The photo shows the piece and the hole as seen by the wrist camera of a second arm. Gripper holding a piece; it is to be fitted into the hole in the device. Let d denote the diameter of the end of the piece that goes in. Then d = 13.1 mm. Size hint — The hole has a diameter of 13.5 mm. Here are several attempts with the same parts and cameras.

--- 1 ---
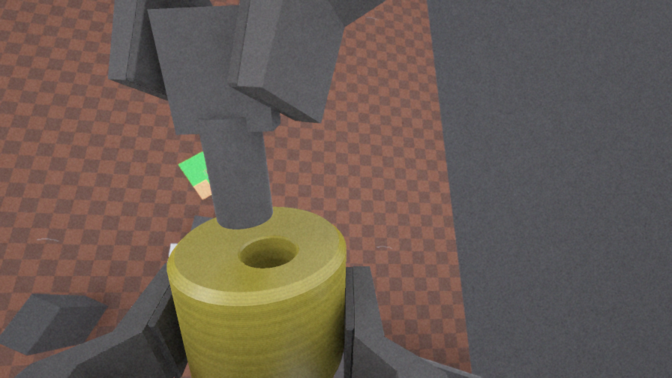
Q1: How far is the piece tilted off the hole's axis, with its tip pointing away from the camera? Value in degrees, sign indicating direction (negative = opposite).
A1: -2
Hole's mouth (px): (268, 250)
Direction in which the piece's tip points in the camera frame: [0.04, 0.93, 0.37]

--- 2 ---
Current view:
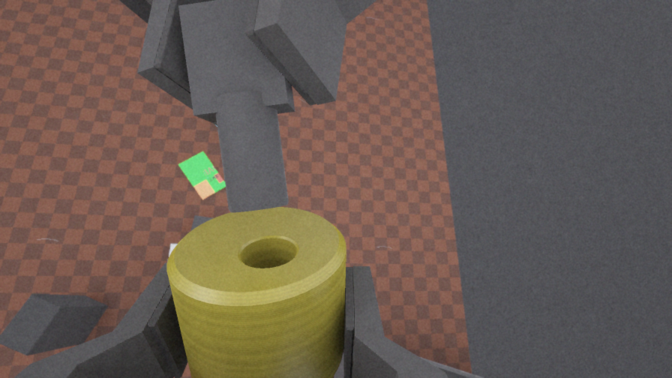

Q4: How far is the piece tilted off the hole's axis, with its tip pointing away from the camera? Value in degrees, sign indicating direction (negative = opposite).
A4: -22
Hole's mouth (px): (268, 250)
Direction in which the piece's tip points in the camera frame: [0.12, 0.99, 0.04]

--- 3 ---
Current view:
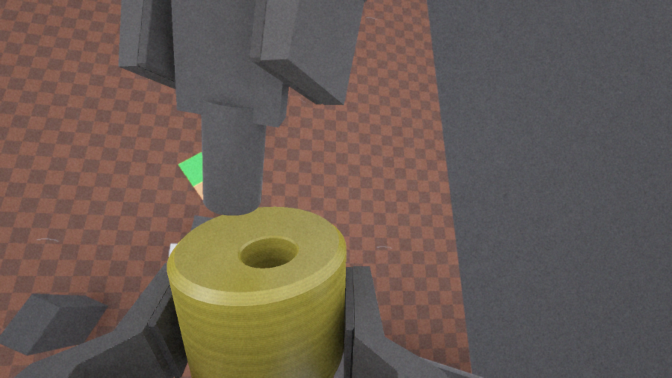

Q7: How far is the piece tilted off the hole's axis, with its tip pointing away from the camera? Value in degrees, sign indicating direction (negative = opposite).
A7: +6
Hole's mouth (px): (268, 250)
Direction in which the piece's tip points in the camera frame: [-0.17, 0.88, 0.44]
